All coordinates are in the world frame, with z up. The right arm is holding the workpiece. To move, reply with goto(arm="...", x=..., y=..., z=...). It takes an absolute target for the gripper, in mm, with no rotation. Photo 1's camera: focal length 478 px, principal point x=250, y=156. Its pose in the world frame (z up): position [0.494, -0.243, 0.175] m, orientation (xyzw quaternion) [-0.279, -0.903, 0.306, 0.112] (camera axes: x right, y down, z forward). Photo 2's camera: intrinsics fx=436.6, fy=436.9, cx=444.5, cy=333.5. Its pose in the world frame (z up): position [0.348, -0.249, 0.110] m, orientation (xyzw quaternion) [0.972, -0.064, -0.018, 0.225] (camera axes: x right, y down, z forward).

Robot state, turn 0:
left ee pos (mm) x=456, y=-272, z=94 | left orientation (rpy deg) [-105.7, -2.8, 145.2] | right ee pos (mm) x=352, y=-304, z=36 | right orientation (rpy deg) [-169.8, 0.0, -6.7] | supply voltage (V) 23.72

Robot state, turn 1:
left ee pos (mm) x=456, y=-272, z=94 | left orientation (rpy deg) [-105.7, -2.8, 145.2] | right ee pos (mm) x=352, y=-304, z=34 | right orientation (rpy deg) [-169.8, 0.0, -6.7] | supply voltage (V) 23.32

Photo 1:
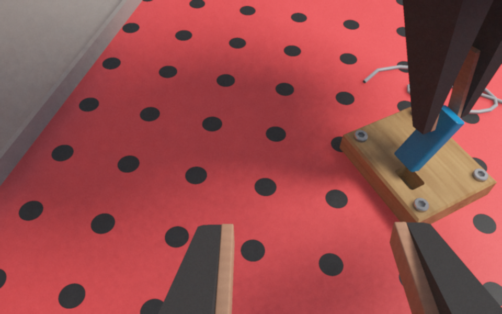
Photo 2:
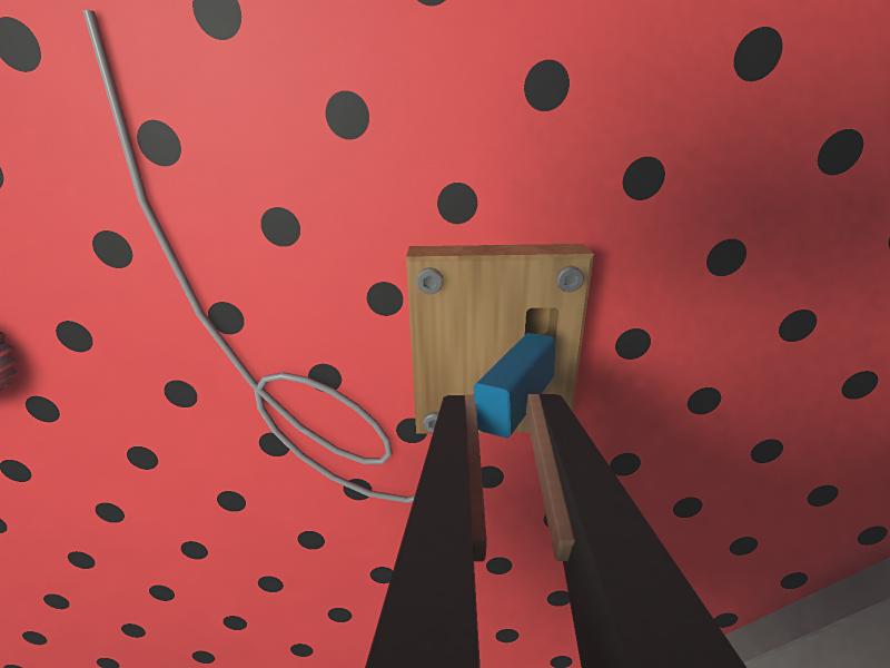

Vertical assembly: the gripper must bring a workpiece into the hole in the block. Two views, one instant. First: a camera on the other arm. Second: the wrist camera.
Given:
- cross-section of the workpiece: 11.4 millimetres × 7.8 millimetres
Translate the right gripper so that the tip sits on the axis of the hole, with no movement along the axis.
goto(arm="right", x=353, y=-299, z=34)

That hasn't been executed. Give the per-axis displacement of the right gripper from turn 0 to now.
x=0, y=0, z=-2
